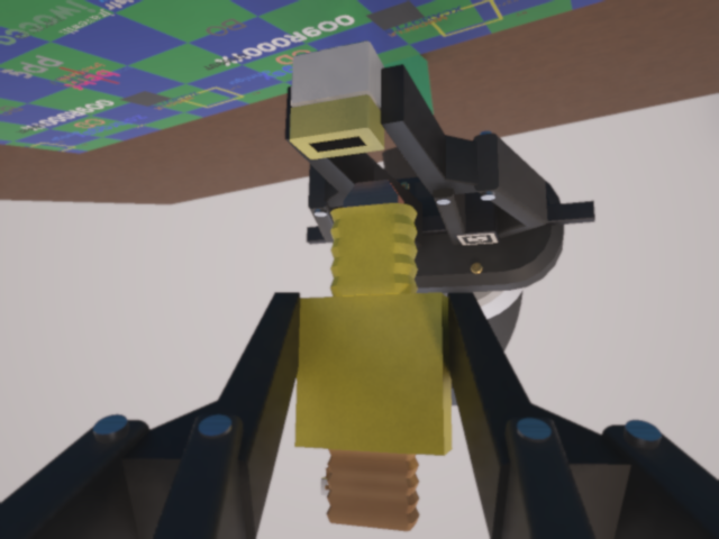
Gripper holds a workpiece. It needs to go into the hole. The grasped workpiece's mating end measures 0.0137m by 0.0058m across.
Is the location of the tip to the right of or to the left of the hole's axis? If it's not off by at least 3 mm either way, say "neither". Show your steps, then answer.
Tip at [373, 183], hole at [337, 144]
Gap along the axis ≈ 11.5 mm
Pushed straight in, it lands at [374, 140]
Its miss has a component of 36.6 px right
Scale that way ≈ 3.94 px/mm
Offset = 36.6 / 3.94 = 9.3 mm
=> right

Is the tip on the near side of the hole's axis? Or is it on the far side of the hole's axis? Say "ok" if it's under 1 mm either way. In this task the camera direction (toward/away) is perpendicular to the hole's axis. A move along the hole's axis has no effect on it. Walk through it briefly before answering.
Tip at [373, 183], hole at [337, 144]
Gap along the axis ≈ 11.5 mm
Pushed straight in, it lands at [374, 140]
Its miss has a component of 5.3 px to the near side
Scale that way ≈ 1.67 px/mm
Offset = 5.3 / 1.67 = 3.2 mm
=> near side

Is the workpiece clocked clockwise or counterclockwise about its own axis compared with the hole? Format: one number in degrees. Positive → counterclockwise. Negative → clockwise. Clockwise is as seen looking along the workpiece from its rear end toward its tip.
-1

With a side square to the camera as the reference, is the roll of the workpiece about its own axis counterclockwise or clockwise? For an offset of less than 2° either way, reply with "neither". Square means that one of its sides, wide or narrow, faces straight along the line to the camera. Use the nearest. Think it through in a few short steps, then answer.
Across its tip, its midline runs from [358, 185] to [389, 181]
Square to the camera, that would run from [357, 183] to [390, 183]
So it's rolled about 17° counterclockwise
=> counterclockwise

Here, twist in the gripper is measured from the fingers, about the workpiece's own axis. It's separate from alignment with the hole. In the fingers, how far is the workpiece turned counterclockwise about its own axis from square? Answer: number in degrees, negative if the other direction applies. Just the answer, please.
+17

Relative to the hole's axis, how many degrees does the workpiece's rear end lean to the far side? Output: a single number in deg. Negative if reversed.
0
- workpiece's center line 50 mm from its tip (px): [373, 390]
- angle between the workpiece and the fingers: 58°
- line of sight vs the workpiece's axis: 70°
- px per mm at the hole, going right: 3.9
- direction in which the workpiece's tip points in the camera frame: [0.01, -0.98, 0.18]
